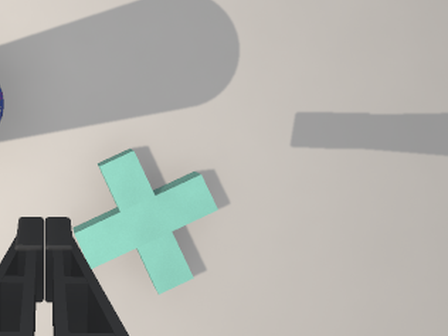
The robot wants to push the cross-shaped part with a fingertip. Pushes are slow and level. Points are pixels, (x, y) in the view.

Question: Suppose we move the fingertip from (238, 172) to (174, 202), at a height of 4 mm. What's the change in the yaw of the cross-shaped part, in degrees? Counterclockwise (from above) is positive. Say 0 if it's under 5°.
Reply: 0

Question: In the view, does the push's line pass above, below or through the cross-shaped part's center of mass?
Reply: Through it

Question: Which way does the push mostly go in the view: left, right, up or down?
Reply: left
